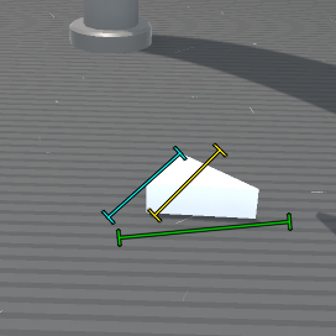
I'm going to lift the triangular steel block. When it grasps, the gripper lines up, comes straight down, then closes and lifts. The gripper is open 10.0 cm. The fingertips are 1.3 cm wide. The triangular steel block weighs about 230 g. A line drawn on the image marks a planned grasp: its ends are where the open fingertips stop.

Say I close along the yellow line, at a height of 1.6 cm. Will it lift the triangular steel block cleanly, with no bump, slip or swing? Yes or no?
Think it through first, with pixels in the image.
Open fingertips: (154, 215) and (220, 150)
Way in: clear.
The fingers overlap it by 0.4 cm from their tips.
Width at the pads: 3.9 cm
Once gripped, the pads press on it about 20° from head-on.
Weight: about 230 g
Center of mass: (194, 189), 0.3 cm horizontally from the middle of where it's gripped
The pads can hold that.
Answer: Yes
